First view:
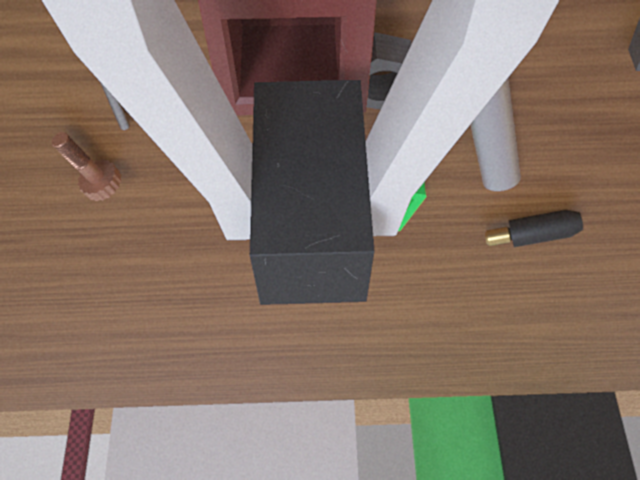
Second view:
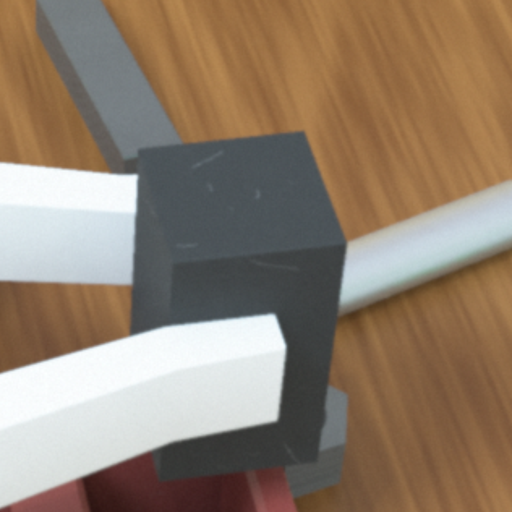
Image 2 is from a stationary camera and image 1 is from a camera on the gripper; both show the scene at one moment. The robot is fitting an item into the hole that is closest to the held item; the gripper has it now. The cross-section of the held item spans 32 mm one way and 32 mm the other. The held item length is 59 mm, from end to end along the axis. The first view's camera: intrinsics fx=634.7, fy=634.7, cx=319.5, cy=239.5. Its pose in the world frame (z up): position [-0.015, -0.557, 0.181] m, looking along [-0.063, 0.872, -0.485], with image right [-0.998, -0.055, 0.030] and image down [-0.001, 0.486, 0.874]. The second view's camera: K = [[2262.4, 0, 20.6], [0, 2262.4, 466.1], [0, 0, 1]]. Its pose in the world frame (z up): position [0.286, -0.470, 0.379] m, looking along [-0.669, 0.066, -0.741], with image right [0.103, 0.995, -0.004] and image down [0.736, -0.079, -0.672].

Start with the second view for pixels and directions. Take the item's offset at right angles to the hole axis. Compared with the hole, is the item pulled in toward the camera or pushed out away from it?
Pushed out
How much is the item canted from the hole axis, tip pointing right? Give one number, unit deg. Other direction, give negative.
0
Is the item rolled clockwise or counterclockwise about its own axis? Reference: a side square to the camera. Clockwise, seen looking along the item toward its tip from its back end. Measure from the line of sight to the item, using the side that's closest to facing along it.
Counterclockwise
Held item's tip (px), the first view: [308, 115]
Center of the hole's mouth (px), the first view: [286, 63]
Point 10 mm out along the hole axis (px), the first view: [287, 87]
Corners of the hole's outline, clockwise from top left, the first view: [226, 23], [341, 20], [338, 98], [239, 101]
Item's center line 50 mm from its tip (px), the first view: [312, 252]
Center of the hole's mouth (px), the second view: [166, 480]
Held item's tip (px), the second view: [220, 415]
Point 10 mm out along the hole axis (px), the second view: [168, 447]
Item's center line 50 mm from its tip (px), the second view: [237, 230]
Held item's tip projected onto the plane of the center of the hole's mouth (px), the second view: [217, 451]
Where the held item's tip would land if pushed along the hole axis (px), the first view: [307, 89]
